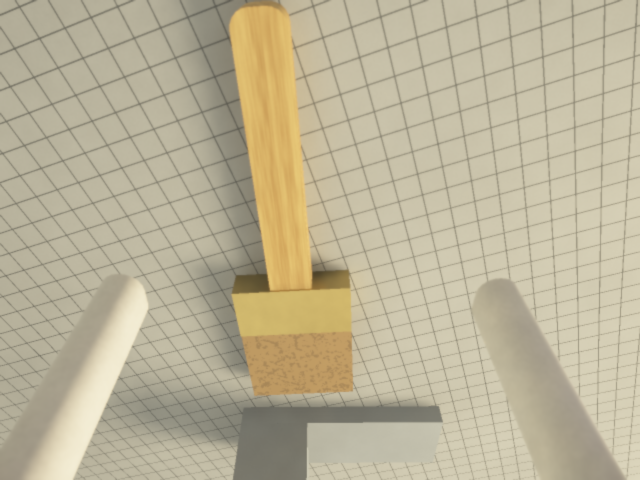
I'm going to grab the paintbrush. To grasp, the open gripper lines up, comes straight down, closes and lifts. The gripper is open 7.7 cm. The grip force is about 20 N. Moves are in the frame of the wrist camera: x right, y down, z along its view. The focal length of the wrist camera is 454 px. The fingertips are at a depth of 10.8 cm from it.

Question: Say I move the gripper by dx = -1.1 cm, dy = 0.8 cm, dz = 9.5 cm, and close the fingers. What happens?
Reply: It's held firmly, and lifts cleanly.

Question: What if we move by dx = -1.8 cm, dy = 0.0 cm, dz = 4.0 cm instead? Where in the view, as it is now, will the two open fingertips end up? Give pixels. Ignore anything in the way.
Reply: [138, 278] and [376, 281]

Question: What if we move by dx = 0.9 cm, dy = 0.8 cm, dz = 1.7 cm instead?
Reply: [203, 316] and [482, 318]

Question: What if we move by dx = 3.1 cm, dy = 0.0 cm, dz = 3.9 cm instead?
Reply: [289, 279] and [526, 282]

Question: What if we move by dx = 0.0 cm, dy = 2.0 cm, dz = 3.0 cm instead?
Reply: [185, 346] and [439, 349]

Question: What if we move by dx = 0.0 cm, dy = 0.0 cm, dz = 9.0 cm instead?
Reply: [226, 269] and [403, 271]

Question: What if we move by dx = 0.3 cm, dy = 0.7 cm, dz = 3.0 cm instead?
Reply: [196, 306] and [450, 309]

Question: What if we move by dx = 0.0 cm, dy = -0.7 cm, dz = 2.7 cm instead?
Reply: [182, 258] and [442, 261]
